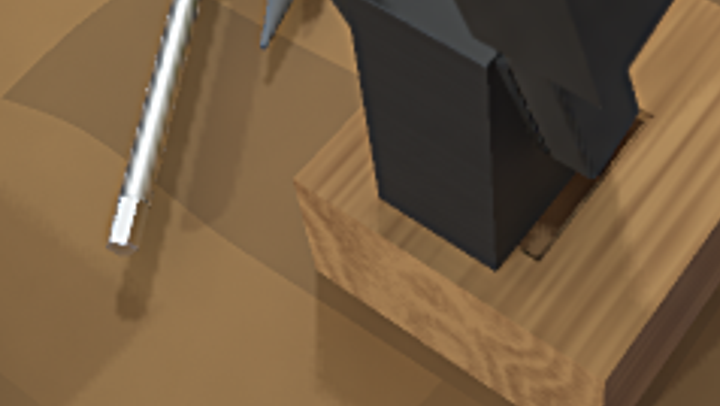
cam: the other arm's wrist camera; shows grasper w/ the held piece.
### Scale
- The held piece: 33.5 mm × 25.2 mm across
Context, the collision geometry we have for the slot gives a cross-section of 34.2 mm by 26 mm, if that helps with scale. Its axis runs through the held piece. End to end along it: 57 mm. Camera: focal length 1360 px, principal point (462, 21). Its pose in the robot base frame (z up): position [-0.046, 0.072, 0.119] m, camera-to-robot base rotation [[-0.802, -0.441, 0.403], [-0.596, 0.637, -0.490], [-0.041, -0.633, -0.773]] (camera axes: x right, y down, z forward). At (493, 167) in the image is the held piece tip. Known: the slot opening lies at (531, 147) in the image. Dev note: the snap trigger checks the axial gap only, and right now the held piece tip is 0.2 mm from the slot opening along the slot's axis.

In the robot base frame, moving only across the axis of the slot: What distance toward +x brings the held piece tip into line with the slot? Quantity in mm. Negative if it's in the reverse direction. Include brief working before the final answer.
Move to the right ≈ 6.9 mm, along [-0.81, -0.59, 0.00]
Move further from the camera ≈ 4.2 mm, along [0.59, -0.81, 0.00]
x: 6.9 × -0.81 + 4.2 × 0.59 = -3.1 mm
=> -3.1
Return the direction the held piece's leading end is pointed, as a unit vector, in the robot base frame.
[0.00, 0.00, -1.00]
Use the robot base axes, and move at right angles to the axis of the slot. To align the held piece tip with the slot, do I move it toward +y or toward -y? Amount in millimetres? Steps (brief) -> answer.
Move to the right ≈ 6.9 mm, along [-0.81, -0.59, 0.00]
Move further from the camera ≈ 4.2 mm, along [0.59, -0.81, 0.00]
y: 6.9 × -0.59 + 4.2 × -0.81 = -7.5 mm
=> -y, 7.5 mm
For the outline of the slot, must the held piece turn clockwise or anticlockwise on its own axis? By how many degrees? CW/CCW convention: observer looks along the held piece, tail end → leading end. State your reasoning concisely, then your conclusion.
Across its leading end, its midline runs from (436, 133) to (552, 202)
Matched to the slot, that would run from (436, 133) to (552, 202)
So it's rolled about 0°
=> 0°
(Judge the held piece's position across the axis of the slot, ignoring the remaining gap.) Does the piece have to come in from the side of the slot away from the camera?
No
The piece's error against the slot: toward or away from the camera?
Toward
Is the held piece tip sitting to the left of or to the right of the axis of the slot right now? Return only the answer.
Left
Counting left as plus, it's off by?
6.9 mm
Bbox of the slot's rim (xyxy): [415, 52, 644, 253]
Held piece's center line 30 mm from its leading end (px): (489, 64)
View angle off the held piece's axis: 33°
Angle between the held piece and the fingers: 17°
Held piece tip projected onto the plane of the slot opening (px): (493, 168)
